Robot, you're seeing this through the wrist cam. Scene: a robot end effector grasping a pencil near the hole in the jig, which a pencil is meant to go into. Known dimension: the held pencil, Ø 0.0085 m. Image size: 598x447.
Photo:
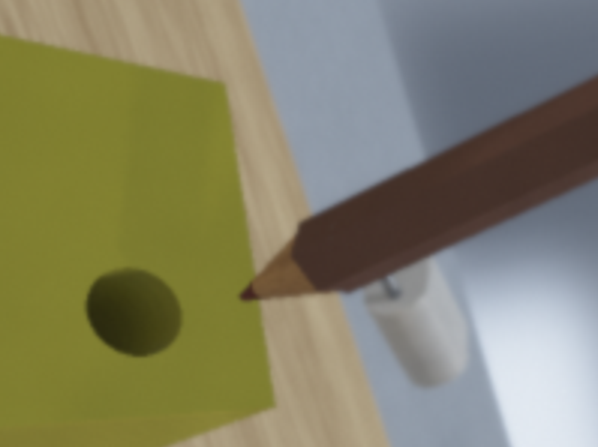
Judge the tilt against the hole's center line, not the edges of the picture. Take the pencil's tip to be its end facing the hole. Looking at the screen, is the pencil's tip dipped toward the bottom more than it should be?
Yes

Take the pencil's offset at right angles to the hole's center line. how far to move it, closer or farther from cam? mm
closer, 1 mm

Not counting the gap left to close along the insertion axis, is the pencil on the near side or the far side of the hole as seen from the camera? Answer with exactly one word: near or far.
far

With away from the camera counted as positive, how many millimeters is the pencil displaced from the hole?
1 mm

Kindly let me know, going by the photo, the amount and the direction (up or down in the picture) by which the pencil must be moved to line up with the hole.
Up, 3 mm

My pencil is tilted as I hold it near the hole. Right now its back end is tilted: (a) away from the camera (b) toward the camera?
a
